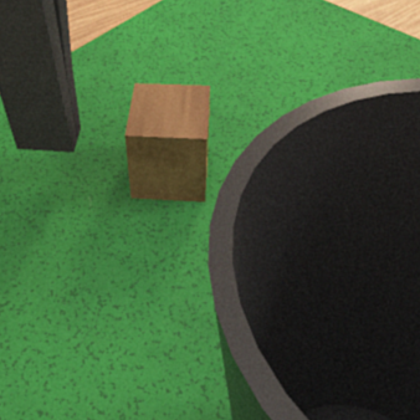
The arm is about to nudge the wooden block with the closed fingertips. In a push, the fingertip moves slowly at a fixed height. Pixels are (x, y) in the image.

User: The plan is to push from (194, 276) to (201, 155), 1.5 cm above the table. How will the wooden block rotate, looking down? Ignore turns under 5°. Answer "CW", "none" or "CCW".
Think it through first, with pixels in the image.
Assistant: In the image, it goes mostly up.
The center of mass is at (169, 142). Projected to the push's height, it's at (170, 146).
The push's line passes right of the center of mass.
Pushing up, right of the center of mass, turns it counterclockwise.
Answer: CCW
